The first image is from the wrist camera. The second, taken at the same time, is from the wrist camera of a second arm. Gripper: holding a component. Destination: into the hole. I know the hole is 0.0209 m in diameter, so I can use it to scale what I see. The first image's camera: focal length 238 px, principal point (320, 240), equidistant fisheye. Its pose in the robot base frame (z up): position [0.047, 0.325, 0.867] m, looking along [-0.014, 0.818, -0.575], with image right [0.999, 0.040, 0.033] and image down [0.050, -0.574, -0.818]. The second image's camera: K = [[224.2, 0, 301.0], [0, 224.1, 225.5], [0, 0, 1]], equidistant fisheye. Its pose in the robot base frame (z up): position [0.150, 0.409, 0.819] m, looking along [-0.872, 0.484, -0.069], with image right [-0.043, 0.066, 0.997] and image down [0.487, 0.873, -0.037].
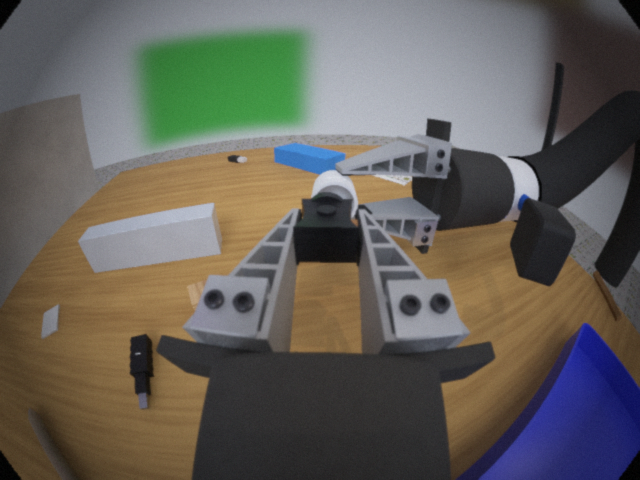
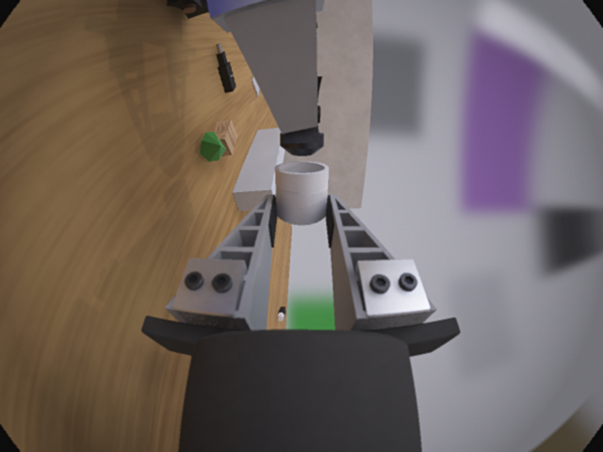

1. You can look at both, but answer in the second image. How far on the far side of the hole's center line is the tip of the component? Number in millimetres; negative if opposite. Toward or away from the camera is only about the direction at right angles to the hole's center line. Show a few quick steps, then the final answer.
The second image: tip at (301, 154), hole at (301, 166)
The first image: tip at (326, 208), hole at (334, 204)
Let g be the gap along the axis, d the offset away from the second image's camera, and s the offset to the right in the second image
s ≈ 0.0 mm
In the second image it looks 5.9 mm out along the axis: 0.97 g + 0.24 d = 5.9
In the first image it looks -3.6 mm across the axis (right is positive): -1.0 d + 0.06 s = -3.6
Solving: g = 5.2 mm, d = 3.6 mm
Answer: 3.6
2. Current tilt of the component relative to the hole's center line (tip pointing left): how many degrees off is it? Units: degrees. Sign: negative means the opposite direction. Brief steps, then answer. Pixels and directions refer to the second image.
Tip at (301, 154)
10 mm back along its center line: (302, 132)
If it were straight, that would be at (301, 132)
The difference has a component of 0.1 px right
At about 2.24 px/mm, that's 0.1 / 2.24 = 0.0 mm
Its back end leans asin(0.0 / 10) = 0° that way
Answer: 0
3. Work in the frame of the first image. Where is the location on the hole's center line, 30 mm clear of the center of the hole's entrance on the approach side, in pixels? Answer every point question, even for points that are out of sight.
(335, 233)
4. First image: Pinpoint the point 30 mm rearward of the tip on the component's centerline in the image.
(325, 239)
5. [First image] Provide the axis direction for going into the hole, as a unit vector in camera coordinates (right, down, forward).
[0.04, -0.51, 0.86]
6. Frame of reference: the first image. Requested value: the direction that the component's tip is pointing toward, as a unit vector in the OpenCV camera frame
[0.04, -0.51, 0.86]
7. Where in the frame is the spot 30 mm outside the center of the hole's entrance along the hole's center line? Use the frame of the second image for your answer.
(302, 100)
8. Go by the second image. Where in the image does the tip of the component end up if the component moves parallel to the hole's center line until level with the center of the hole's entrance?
(301, 165)
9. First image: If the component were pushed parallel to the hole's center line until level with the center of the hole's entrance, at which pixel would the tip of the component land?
(327, 204)
